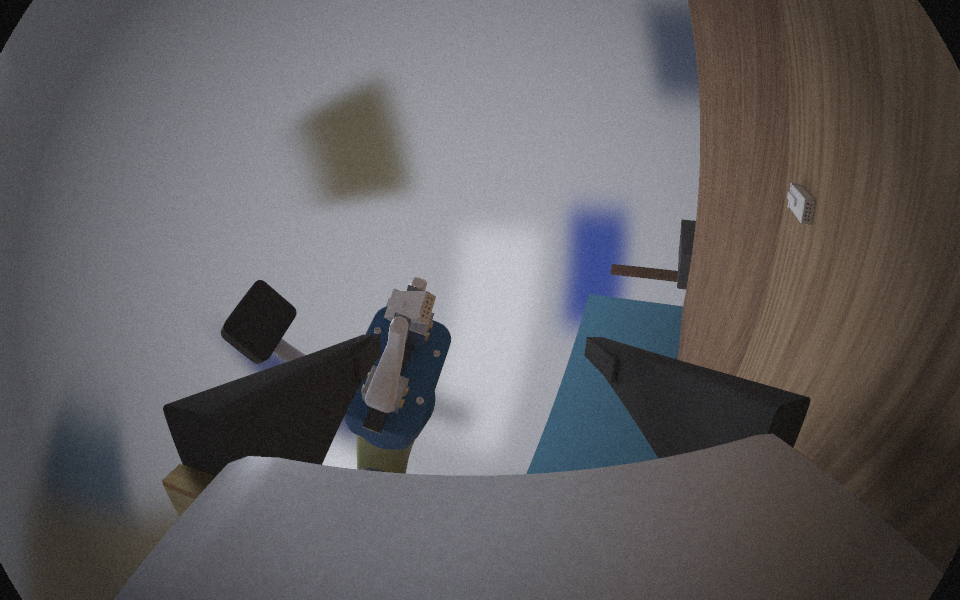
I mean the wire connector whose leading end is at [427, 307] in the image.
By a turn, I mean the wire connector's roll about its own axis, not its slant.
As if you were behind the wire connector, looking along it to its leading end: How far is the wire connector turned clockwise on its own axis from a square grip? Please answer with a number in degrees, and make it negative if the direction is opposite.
18
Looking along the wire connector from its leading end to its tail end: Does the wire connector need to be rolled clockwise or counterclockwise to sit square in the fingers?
Clockwise
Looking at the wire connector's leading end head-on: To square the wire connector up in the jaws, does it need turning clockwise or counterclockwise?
Clockwise
